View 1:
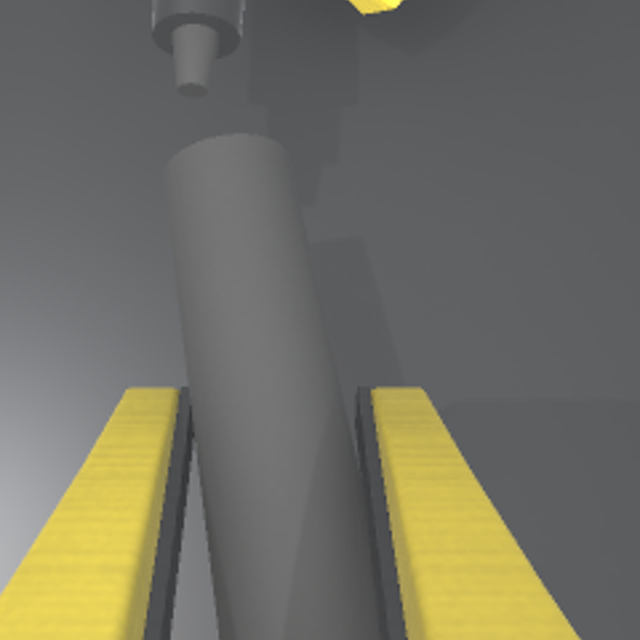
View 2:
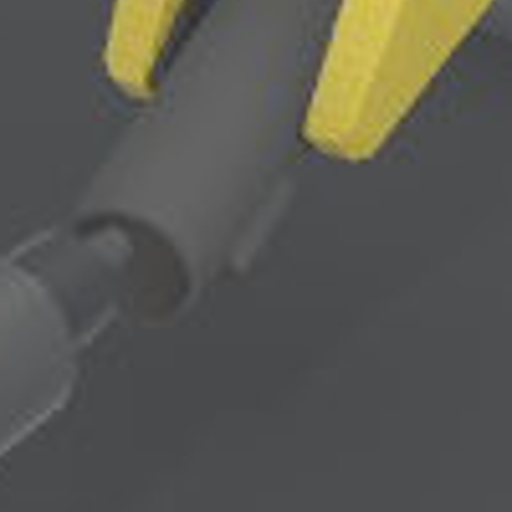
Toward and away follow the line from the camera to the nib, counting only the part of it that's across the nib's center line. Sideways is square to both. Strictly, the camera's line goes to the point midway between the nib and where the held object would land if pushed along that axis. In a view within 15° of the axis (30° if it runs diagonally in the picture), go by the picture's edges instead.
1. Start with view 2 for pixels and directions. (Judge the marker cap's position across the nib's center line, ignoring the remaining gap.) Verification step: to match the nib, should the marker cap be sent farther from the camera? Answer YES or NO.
NO

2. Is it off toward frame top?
No

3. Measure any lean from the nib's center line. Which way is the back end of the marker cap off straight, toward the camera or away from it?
Away from the camera, by 3°.

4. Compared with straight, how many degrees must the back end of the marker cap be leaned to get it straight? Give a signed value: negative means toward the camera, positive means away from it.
-3°

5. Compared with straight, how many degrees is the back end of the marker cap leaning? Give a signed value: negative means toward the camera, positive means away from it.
+3°

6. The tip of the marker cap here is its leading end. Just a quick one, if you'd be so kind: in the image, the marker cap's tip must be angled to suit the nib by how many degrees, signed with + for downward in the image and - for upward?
-13°

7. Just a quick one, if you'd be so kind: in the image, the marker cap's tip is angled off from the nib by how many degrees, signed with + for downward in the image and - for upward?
+13°

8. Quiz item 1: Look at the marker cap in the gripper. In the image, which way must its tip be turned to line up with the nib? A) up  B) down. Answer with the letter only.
A
